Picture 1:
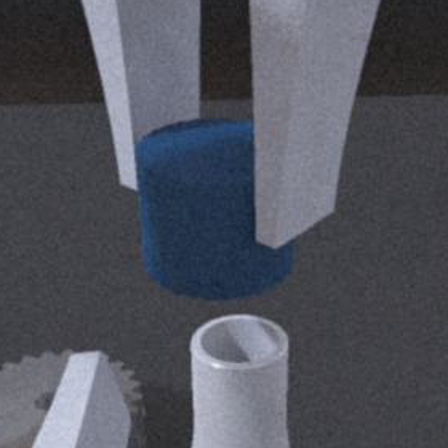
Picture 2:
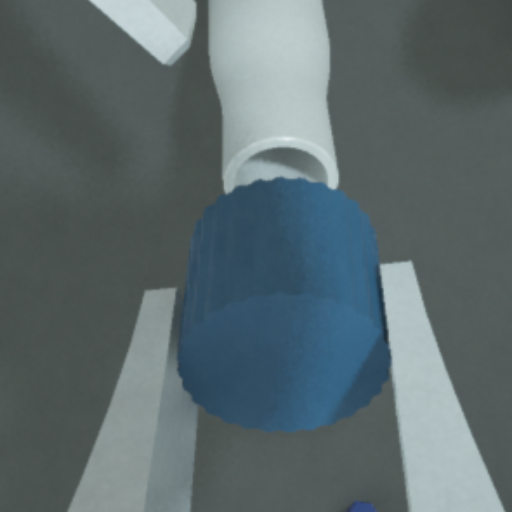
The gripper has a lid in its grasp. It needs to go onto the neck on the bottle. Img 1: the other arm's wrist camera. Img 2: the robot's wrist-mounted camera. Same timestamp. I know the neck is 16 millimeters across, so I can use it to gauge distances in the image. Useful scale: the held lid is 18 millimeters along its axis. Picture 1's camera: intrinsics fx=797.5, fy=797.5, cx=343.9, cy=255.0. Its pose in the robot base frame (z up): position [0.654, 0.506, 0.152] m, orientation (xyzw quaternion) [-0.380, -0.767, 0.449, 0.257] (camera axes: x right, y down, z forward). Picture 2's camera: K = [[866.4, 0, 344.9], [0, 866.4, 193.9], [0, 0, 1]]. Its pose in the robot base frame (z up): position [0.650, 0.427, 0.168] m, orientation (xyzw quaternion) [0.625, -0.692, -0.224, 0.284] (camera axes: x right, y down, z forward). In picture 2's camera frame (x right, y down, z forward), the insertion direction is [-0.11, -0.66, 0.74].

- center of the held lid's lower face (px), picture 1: (220, 258)
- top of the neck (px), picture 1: (239, 339)
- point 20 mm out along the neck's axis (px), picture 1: (238, 232)
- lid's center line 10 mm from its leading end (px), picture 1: (219, 200)
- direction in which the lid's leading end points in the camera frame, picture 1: [-0.07, 0.85, 0.53]
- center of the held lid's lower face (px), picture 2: (284, 249)
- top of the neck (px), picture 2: (281, 183)
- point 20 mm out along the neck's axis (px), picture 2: (291, 290)
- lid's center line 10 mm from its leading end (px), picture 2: (284, 310)
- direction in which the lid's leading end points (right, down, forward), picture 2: [-0.06, -0.63, 0.77]
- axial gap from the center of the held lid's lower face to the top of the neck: 17.3 mm
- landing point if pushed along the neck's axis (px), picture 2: (276, 159)
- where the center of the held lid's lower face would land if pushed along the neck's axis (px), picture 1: (222, 351)
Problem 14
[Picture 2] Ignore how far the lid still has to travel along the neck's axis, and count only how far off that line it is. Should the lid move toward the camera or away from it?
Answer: away
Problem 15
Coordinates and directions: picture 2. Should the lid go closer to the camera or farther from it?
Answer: Farther
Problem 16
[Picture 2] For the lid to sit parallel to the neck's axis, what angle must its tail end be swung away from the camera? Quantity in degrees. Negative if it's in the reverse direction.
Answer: 3
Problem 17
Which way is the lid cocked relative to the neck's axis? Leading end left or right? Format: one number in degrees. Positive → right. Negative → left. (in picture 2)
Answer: 3
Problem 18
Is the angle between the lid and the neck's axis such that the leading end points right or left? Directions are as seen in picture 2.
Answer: right
